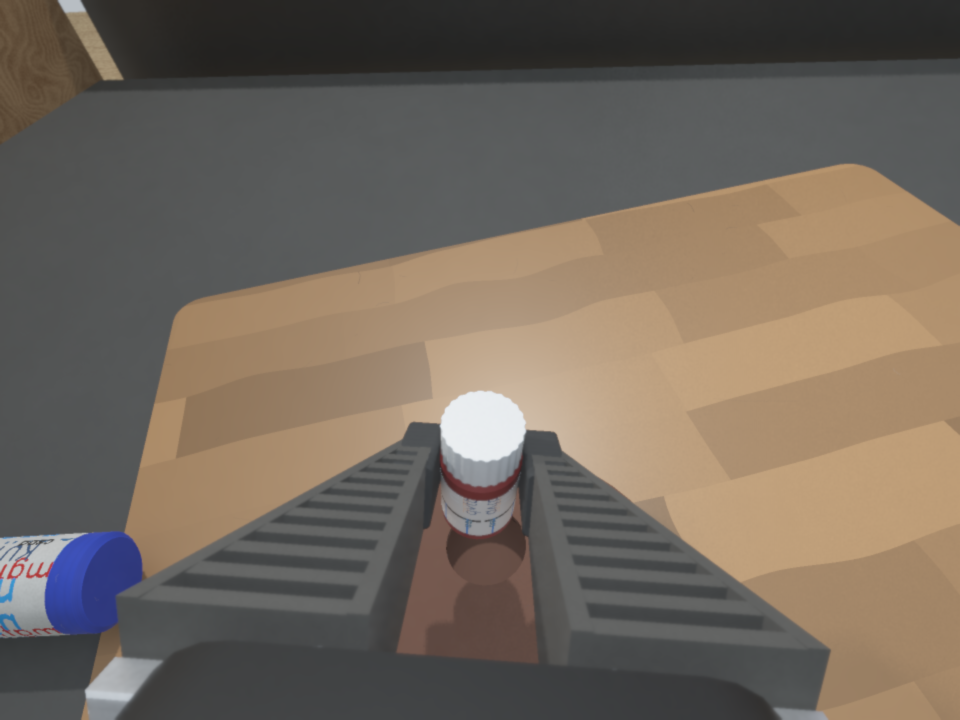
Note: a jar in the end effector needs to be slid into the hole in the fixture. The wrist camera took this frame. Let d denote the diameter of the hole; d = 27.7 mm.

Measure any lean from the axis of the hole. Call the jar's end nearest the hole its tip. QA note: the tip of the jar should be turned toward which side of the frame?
Right

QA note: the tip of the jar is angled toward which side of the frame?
Left

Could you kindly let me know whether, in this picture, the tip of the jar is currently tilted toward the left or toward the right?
The tip is tilted toward the left.

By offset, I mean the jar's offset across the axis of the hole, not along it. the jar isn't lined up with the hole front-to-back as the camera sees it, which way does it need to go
back, away from the camera

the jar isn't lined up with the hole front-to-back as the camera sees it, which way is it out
forward, toward the camera

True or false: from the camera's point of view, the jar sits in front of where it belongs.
True
